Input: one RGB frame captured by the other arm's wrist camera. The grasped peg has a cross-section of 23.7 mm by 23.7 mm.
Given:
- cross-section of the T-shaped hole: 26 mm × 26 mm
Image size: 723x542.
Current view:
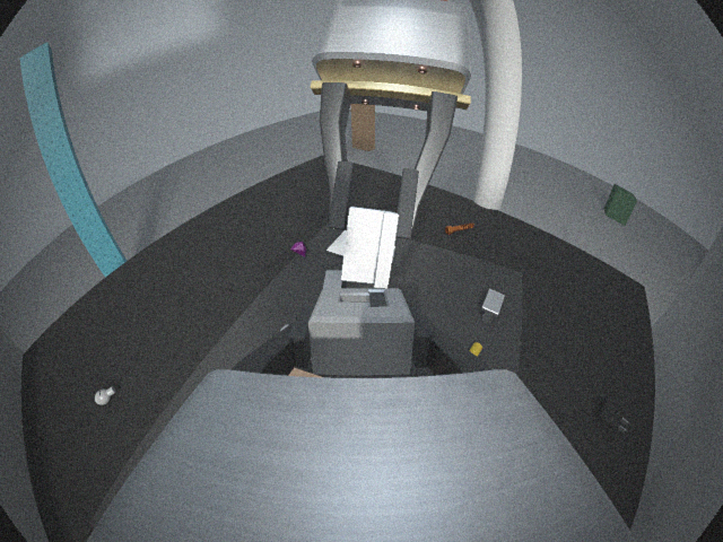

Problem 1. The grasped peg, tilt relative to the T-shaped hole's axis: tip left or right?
Left
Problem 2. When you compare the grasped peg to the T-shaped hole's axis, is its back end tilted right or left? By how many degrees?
Right, 7°
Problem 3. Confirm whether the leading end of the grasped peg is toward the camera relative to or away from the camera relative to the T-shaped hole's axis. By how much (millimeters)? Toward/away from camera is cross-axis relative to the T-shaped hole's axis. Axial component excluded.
Toward, 2 mm
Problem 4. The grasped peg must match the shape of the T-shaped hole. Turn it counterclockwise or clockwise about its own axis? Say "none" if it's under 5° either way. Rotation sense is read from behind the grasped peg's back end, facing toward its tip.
none
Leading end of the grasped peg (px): [363, 280]
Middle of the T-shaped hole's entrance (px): [362, 297]
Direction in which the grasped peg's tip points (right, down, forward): [-0.12, 0.96, 0.25]
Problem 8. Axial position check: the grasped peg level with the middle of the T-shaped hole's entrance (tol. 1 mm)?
No
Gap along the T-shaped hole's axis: 11 mm
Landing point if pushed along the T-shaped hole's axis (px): [363, 298]
